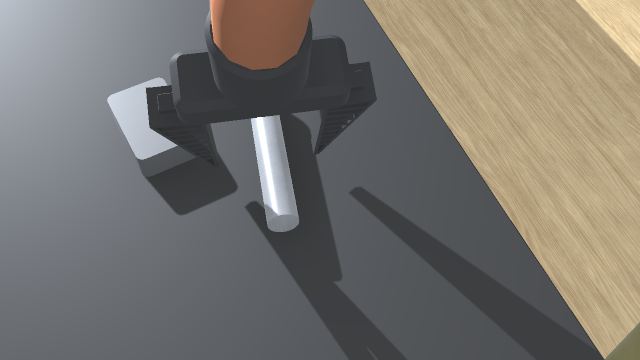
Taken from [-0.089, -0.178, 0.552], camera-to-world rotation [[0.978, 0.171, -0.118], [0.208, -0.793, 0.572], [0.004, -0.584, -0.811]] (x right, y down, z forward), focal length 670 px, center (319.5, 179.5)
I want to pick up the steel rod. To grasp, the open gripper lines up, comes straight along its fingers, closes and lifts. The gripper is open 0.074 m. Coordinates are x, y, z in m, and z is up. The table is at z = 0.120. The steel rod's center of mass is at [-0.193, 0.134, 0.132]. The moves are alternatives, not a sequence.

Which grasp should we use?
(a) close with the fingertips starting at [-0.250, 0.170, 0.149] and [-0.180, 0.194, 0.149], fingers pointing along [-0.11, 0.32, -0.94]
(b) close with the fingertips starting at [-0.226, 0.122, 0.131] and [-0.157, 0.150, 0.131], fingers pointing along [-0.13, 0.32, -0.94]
(b)

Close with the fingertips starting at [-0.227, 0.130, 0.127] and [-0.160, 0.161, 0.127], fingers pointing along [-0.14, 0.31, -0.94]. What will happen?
It's held firmly, and lifts cleanly.

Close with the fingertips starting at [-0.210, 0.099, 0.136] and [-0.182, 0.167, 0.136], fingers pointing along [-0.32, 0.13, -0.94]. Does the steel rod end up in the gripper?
No.

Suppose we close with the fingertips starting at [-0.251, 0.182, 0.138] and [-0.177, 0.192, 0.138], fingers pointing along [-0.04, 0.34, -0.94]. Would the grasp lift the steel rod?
No.

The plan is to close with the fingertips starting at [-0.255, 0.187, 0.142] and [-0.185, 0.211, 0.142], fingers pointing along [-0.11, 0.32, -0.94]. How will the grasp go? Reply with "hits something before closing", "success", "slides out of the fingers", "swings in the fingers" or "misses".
slides out of the fingers

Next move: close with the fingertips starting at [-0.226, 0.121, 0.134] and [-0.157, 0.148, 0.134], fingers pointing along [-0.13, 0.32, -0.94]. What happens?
It's held firmly, and lifts cleanly.

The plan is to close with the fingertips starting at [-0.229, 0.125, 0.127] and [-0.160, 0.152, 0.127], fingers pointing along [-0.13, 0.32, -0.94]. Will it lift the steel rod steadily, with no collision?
Yes

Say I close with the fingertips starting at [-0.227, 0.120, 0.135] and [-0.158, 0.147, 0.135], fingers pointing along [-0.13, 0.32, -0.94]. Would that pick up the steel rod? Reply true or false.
true
